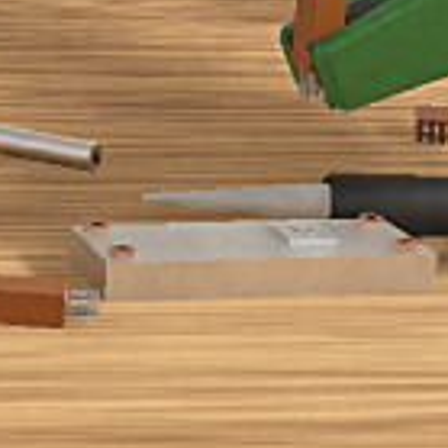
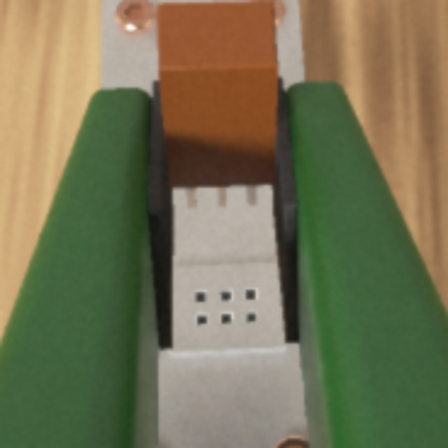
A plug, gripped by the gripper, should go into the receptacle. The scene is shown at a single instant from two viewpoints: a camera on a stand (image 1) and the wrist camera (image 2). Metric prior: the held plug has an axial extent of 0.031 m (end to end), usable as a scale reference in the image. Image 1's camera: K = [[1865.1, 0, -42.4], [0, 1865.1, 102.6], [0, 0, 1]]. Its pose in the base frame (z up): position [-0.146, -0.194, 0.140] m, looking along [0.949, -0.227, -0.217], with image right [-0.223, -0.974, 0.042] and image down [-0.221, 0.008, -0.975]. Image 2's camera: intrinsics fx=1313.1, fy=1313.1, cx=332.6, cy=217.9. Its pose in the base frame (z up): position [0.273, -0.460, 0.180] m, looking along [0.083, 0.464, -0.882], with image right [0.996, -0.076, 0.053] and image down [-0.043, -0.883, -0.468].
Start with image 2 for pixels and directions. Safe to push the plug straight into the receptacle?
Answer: Yes. It's lined up and straight, so push it straight in.
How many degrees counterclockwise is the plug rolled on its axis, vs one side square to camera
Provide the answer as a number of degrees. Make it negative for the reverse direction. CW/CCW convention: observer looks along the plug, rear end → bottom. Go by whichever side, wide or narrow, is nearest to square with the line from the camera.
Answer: 1
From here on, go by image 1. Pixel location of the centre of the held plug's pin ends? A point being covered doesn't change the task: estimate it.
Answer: (313, 98)
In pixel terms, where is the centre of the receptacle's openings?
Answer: (302, 229)
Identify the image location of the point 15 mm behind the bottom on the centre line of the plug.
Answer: (318, 39)
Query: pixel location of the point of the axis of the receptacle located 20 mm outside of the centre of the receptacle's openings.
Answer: (308, 152)
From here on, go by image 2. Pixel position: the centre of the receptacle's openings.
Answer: (226, 306)
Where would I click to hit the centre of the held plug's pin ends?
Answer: (221, 189)
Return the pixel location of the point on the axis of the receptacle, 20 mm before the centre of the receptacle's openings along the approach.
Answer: (223, 241)
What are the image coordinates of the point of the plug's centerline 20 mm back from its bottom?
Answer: (218, 95)
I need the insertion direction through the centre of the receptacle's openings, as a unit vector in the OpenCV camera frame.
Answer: [-0.05, 0.47, 0.88]
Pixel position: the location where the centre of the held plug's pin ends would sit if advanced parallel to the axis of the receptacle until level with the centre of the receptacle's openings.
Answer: (226, 306)
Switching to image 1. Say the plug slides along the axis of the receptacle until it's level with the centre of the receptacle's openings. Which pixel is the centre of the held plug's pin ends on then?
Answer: (302, 229)
